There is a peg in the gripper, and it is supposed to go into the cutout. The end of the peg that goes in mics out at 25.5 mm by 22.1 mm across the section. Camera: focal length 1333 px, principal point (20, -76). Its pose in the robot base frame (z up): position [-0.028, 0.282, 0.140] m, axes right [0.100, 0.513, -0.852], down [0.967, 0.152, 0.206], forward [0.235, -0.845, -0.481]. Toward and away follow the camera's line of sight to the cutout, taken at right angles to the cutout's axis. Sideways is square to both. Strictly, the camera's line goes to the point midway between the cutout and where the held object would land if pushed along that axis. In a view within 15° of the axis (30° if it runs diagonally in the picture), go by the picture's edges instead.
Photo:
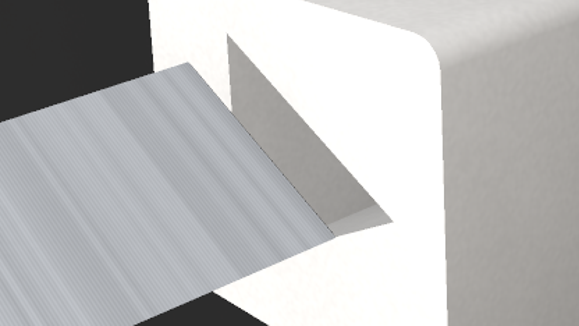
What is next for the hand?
It's lined up and straight, so push it straight in.

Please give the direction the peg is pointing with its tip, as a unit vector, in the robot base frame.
[0.00, 0.00, -1.00]

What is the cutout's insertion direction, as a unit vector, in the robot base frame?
[0.00, 0.00, -1.00]

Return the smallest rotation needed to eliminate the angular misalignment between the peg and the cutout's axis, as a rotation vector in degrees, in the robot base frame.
[0, 0, 0]

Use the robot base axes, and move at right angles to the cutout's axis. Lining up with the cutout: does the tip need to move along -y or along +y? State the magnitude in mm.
0 mm
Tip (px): (242, 188)
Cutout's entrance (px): (282, 171)
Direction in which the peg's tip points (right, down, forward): [0.85, -0.21, 0.48]
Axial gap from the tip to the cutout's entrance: 6 mm
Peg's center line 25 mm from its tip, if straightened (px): (47, 264)
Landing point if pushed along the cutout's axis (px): (282, 172)
